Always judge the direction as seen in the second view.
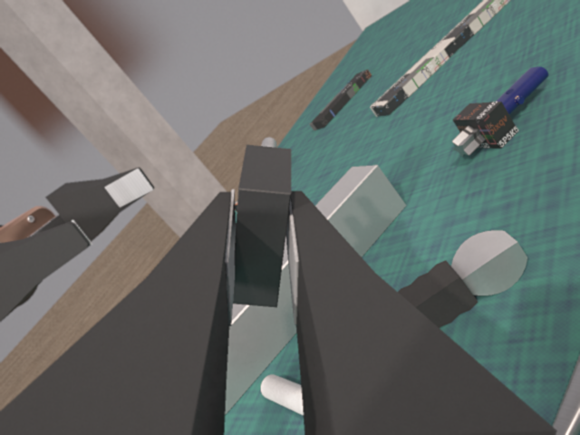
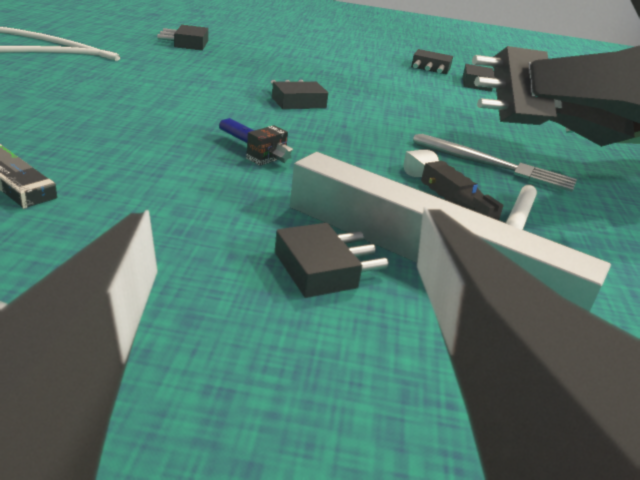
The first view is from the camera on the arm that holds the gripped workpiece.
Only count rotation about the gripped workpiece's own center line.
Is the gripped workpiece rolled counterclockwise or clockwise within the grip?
counterclockwise
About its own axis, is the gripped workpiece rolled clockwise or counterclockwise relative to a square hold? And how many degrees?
counterclockwise, 5.1 deg
